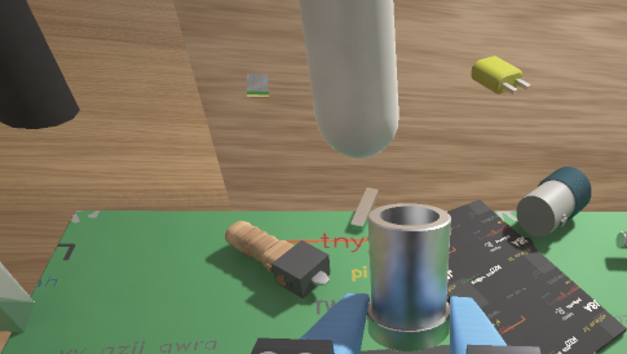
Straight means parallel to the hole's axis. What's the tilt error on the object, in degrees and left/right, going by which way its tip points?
3° right
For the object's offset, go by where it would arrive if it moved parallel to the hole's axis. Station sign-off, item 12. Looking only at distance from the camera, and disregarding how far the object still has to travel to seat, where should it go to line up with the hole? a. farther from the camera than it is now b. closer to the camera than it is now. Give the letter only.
a
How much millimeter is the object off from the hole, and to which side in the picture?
11.1 mm to the left
